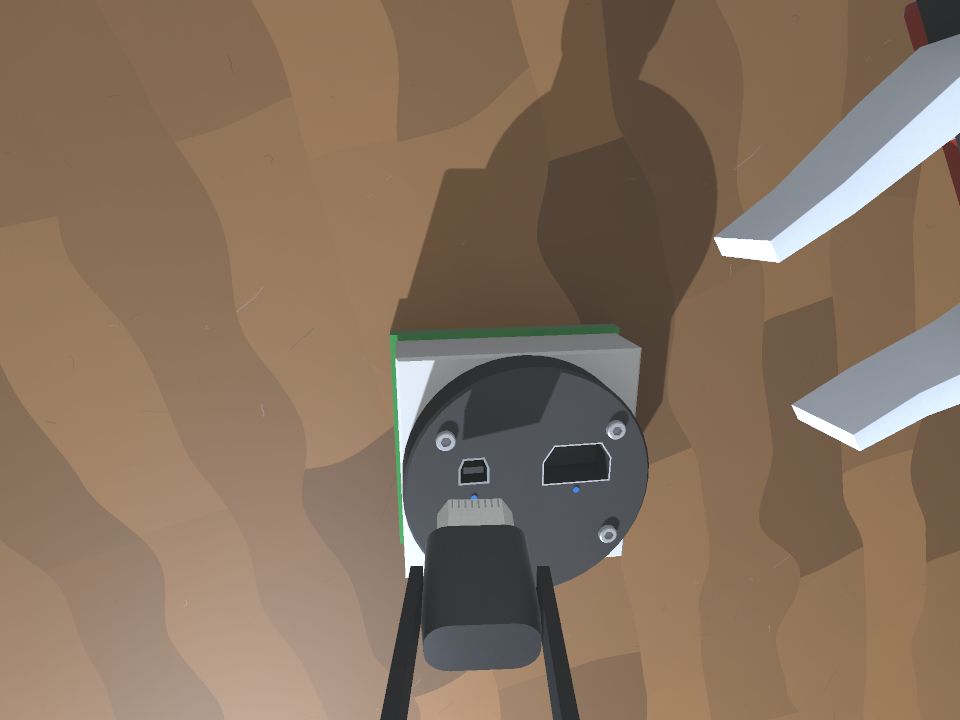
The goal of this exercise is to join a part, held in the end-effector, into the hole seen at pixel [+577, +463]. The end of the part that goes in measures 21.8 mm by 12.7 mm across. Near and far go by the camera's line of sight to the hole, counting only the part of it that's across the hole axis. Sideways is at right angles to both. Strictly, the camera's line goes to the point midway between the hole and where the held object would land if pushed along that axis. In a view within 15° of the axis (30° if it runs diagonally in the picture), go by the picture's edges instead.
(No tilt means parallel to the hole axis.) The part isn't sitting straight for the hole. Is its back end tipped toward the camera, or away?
Away

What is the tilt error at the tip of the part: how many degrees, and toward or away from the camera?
4.8° toward the camera

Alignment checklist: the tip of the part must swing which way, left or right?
left

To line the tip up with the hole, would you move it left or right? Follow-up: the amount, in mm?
Right, 35.5 mm

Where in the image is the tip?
(474, 515)

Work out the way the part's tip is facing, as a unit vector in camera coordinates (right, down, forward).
[-0.05, -0.41, 0.91]

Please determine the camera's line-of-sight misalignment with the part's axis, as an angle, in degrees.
41.0°

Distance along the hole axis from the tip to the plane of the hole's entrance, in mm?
14.0 mm

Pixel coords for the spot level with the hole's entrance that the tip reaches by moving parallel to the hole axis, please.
(468, 491)

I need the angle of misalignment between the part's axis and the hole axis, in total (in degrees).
9.7°
